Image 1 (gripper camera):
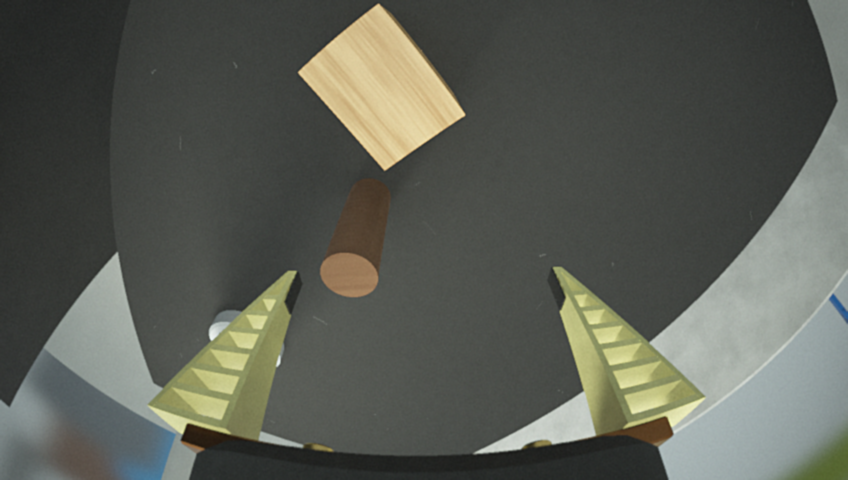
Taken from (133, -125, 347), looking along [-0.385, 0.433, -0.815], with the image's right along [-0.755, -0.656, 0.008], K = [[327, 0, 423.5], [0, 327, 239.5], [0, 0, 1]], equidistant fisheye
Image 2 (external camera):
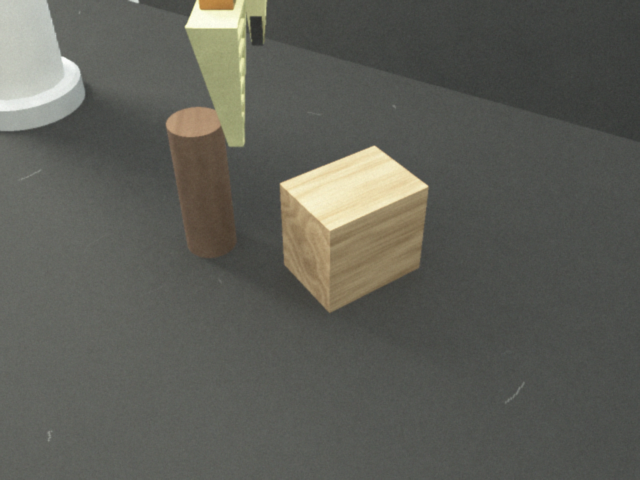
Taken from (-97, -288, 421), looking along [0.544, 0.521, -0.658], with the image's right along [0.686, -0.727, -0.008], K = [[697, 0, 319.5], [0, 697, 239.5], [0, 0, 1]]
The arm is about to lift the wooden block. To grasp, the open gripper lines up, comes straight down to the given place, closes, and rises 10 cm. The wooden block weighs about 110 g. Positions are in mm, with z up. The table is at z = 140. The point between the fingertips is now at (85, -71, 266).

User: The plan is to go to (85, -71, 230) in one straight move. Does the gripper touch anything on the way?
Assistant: No.
